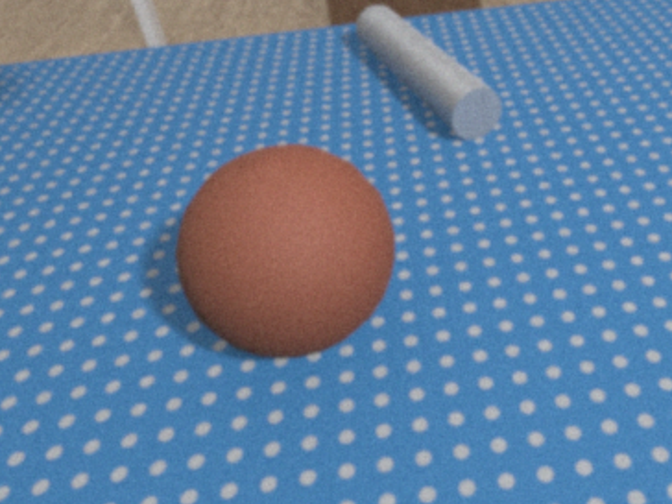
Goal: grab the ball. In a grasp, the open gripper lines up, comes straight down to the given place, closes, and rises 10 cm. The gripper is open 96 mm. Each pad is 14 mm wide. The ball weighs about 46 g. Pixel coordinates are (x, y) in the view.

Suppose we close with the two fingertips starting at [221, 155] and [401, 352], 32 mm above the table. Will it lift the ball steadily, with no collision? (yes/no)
yes
